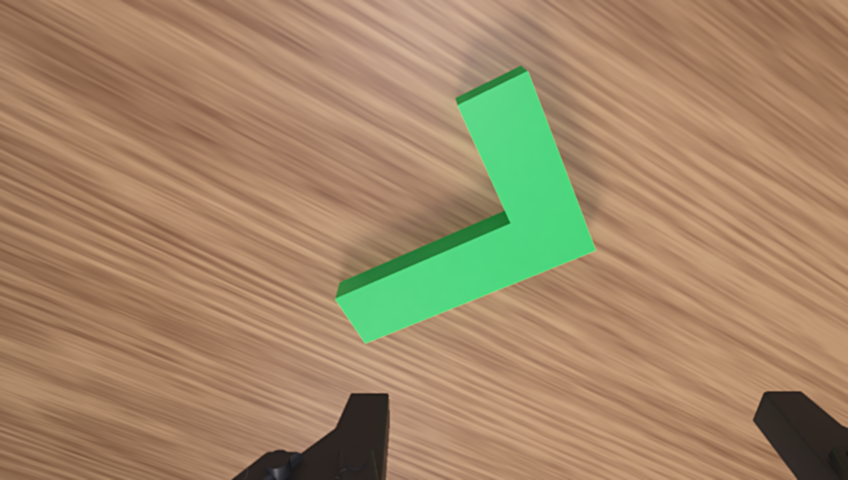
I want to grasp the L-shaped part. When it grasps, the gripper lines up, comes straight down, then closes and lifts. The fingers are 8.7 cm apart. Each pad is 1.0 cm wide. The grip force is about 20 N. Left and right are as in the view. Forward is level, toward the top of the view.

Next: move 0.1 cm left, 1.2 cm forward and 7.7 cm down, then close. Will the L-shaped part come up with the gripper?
Yes.
